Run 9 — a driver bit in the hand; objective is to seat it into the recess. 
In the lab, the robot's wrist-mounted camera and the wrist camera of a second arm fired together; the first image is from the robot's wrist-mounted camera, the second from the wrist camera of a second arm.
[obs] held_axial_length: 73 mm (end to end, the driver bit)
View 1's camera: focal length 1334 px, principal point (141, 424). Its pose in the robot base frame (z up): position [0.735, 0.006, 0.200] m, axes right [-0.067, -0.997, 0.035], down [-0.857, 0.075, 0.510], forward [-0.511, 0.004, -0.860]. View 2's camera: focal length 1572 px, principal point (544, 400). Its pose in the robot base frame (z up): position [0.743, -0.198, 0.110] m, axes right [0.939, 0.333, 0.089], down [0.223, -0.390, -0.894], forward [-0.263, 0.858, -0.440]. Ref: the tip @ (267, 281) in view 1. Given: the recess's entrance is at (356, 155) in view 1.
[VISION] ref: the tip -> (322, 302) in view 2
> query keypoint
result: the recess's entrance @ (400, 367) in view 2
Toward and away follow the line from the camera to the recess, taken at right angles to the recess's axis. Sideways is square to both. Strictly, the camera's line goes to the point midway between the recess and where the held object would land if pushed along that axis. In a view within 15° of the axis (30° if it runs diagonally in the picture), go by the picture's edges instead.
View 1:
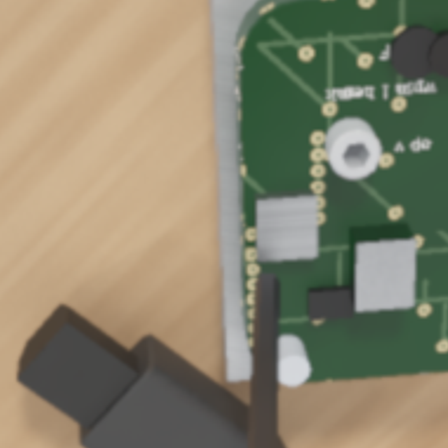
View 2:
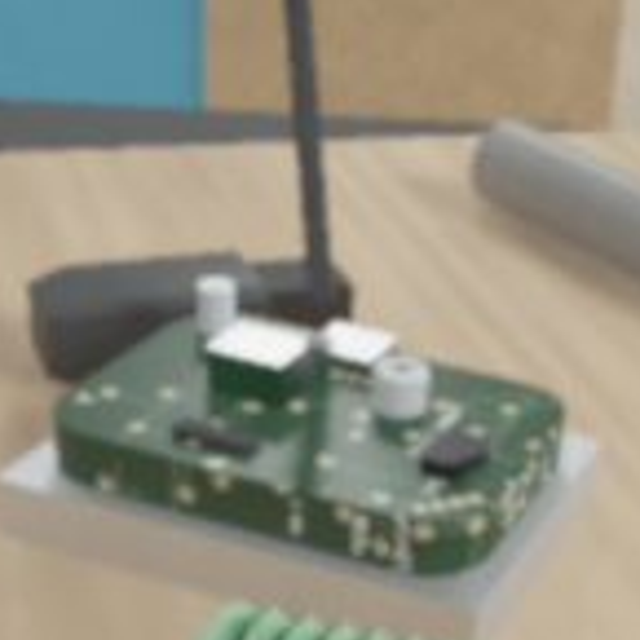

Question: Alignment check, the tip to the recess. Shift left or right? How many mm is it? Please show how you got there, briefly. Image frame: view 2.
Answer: Tip at (322, 302), recess at (400, 367)
Gap along the axis ≈ 0.5 mm
Pushed straight in, it lands at (321, 305)
Its miss has a component of 81.2 px left
Scale that way ≈ 7.39 px/mm
Offset = 81.2 / 7.39 = 11.0 mm
=> Right, 11.0 mm
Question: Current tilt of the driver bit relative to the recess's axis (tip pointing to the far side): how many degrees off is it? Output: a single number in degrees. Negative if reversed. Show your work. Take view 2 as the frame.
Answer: If it were straight, the driver bit would be seen about 67° from end-on
It's seen about 79° from end-on
Its rear end leans 79 - 67 = 12° to the far side, so its tip points to the near side
=> -12
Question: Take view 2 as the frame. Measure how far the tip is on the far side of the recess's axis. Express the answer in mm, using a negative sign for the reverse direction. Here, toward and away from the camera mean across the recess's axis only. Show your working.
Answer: View 2: tip at (322, 302), recess at (400, 367)
View 1: tip at (267, 281), recess at (356, 155)
Let g be the gap along the axis, d the offset away from view 2's camera, and s the offset to the right in view 2
s ≈ -11.0 mm
In view 2 it looks 8.5 mm out along the axis: 0.9 g + 0.43 d + 0.01 s = 8.5
In view 1 it looks -19.4 mm across the axis (right is positive): -1.0 d + 0.03 s = -19.4
Solving: g = 0.5 mm, d = 19.1 mm
=> 19.1
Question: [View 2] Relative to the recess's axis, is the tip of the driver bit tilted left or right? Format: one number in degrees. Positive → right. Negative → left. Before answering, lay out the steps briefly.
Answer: Tip at (322, 302)
30 mm back along its center line: (304, 86)
If it were straight, that would be at (328, 93)
The difference has a component of 25.5 px left
At about 7.53 px/mm, that's 25.5 / 7.53 = 3.4 mm
Its rear end leans asin(3.4 / 30) = 7° that way, so its tip points right
=> 7
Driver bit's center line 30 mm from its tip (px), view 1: (263, 416)
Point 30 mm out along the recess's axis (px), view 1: (399, 239)
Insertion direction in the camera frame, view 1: [-0.03, -0.51, 0.86]
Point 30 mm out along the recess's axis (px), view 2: (412, 146)
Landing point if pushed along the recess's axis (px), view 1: (267, 279)
